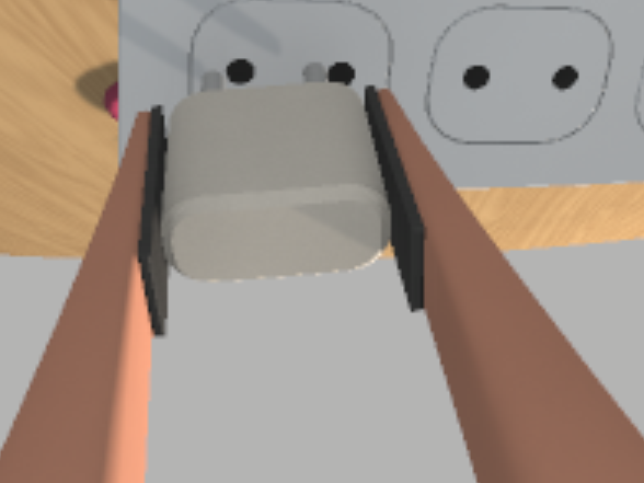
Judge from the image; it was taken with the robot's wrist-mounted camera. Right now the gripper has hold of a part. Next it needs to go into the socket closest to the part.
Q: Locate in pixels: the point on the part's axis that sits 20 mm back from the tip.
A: (268, 135)
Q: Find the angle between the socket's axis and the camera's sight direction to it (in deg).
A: 28
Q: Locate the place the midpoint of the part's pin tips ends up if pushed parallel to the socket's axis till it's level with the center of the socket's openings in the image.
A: (263, 74)
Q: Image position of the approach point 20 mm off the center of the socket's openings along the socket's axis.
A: (300, 127)
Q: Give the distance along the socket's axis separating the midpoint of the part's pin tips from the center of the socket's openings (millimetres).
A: 0.5
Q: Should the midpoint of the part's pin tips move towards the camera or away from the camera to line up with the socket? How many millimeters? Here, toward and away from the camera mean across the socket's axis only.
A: 0.8 mm away
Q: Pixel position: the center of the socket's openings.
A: (290, 73)
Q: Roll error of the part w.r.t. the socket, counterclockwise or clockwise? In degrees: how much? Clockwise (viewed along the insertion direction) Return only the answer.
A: 8° counterclockwise
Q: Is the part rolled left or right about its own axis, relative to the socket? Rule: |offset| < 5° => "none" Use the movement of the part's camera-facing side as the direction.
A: left
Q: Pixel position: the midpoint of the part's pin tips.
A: (263, 75)
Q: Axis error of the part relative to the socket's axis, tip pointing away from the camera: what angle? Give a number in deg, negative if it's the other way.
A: -3
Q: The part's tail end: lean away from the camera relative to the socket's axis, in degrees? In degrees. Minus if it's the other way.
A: 3
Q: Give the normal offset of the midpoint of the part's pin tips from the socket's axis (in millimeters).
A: 5.1
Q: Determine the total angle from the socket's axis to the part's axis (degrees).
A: 3
